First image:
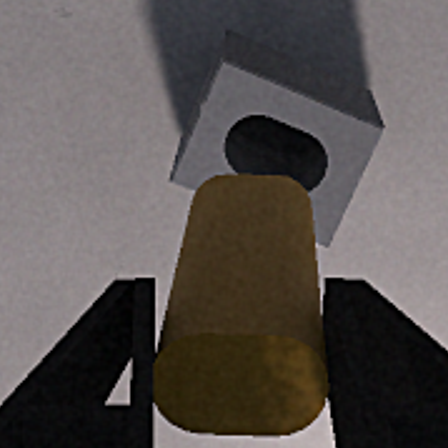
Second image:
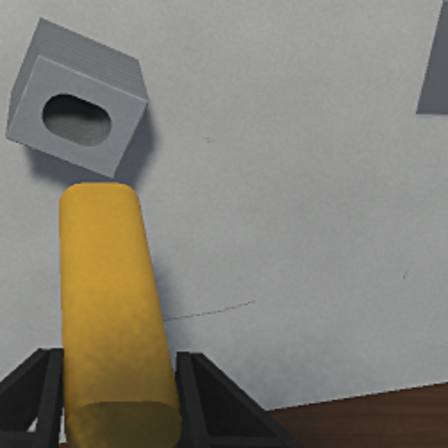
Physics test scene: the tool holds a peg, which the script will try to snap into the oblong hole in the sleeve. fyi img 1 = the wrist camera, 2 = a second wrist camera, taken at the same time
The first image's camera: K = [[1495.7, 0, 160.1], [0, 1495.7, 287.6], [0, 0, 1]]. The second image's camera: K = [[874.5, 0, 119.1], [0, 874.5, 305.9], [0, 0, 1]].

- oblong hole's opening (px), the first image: [275, 155]
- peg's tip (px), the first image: [251, 210]
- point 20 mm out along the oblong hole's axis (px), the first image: [276, 188]
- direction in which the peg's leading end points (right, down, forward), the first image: [0.07, -0.29, 0.96]
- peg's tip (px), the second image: [99, 205]
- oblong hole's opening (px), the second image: [76, 120]
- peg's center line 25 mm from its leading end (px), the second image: [107, 280]
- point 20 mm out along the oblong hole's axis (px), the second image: [79, 157]
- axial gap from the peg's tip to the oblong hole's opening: 37.5 mm
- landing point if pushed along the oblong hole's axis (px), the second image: [91, 127]
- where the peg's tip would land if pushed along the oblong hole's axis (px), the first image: [254, 143]

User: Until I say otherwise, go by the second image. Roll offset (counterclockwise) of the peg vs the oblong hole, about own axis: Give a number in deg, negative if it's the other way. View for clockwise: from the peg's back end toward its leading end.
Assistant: 22

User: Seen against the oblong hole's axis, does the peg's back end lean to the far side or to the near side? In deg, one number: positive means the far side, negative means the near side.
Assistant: 1

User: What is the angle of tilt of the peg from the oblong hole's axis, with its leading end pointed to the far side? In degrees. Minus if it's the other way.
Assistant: -1

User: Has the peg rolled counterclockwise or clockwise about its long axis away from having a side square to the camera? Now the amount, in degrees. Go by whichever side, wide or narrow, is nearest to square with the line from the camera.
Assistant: 7° clockwise

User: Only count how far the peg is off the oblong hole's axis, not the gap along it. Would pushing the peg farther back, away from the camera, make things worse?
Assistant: Yes

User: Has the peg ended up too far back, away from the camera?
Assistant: Yes

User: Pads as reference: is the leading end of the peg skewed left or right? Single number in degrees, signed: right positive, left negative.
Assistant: -4

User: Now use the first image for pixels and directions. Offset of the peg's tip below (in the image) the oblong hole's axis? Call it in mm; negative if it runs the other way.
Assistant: -1.6
